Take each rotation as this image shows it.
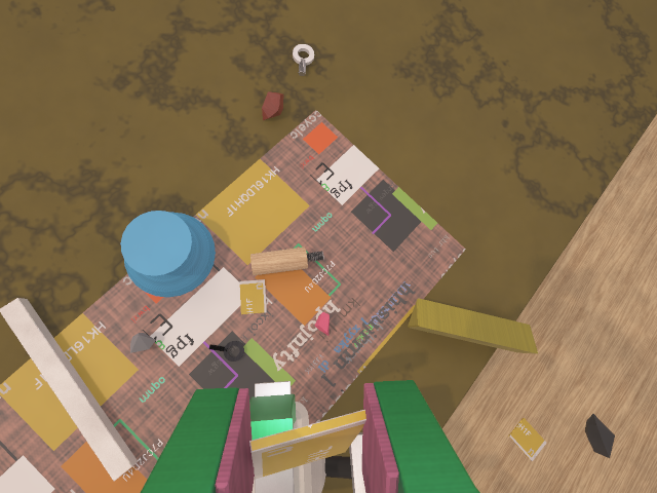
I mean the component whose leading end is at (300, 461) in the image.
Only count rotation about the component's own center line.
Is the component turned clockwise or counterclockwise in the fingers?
counterclockwise
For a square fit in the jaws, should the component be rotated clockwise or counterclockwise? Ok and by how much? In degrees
13 degrees clockwise
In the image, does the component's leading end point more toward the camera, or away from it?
away
